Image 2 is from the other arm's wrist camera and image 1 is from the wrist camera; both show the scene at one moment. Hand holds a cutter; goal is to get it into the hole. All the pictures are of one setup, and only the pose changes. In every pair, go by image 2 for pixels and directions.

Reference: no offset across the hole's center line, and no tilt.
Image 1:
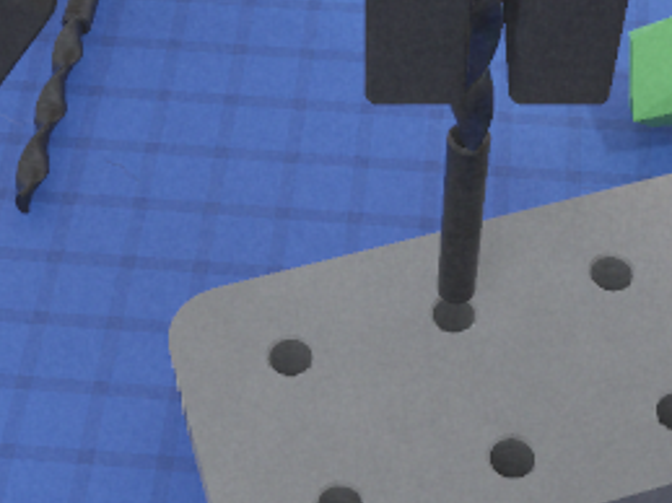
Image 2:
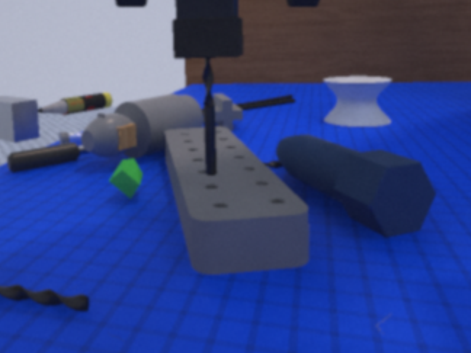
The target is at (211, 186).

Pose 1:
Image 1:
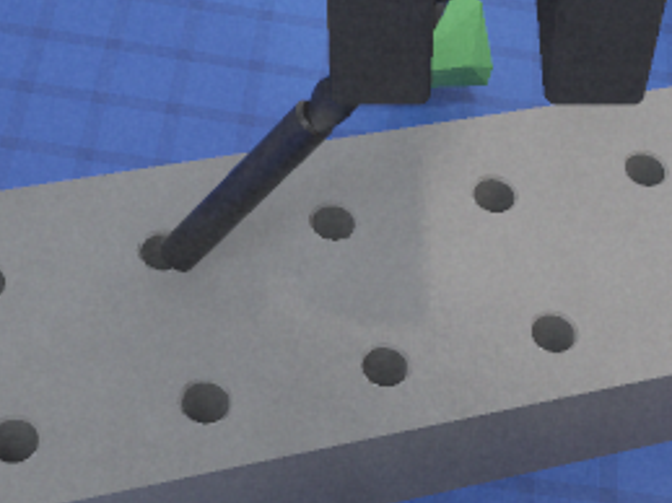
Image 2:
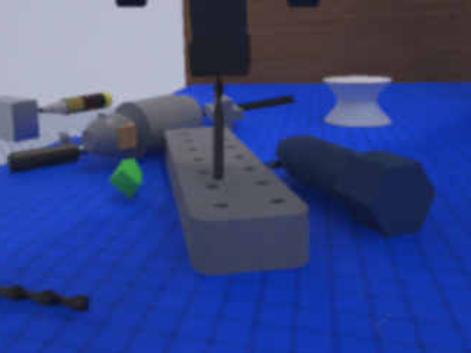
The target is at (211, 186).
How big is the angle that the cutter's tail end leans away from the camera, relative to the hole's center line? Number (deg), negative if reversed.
29
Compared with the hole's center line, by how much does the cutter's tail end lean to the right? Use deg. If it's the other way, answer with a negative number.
2
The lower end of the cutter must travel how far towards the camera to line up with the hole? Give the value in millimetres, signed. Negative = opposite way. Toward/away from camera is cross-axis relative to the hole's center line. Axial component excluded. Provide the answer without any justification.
1.2

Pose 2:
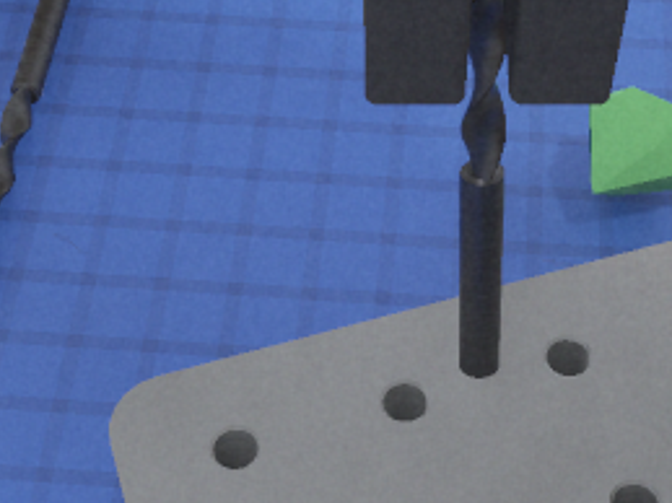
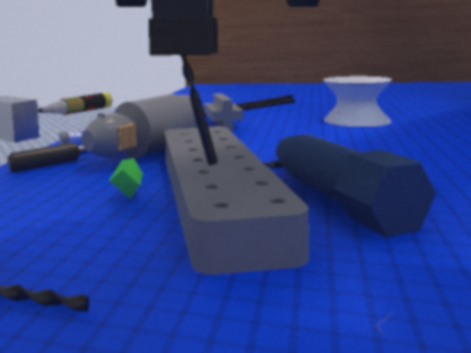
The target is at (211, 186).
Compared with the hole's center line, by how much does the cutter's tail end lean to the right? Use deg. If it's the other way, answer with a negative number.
-13
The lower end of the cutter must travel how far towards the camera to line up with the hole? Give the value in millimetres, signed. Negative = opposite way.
7.9
